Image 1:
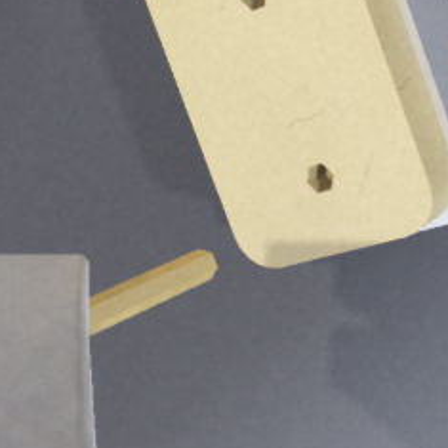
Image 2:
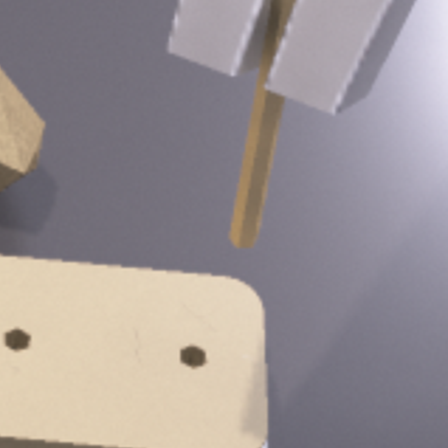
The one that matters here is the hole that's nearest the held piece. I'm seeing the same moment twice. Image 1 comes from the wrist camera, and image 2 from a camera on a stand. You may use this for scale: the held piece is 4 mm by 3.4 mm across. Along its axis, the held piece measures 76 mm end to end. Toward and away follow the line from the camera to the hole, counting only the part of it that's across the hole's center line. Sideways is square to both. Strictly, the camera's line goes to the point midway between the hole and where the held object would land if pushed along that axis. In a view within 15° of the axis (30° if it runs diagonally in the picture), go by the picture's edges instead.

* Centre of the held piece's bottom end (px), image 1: (205, 263)
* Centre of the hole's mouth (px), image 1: (320, 178)
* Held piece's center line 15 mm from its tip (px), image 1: (130, 297)
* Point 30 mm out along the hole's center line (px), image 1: (199, 249)
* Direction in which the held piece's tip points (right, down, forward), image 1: [0.63, -0.30, 0.71]
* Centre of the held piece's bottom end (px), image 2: (243, 239)
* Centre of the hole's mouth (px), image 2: (193, 356)
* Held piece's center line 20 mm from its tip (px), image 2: (260, 147)
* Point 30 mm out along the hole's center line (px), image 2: (229, 233)
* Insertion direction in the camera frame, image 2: [-0.04, 0.63, 0.78]
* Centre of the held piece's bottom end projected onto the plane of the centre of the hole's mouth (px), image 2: (207, 359)
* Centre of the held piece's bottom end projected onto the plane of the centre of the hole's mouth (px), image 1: (323, 193)
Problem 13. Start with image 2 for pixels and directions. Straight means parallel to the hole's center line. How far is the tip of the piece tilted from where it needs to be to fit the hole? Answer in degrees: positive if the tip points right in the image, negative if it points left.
+4°
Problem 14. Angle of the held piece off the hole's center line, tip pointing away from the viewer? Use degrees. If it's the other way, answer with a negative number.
2
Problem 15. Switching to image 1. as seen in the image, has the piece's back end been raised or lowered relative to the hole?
it's been raised.
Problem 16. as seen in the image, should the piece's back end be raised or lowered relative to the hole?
it should be lowered.
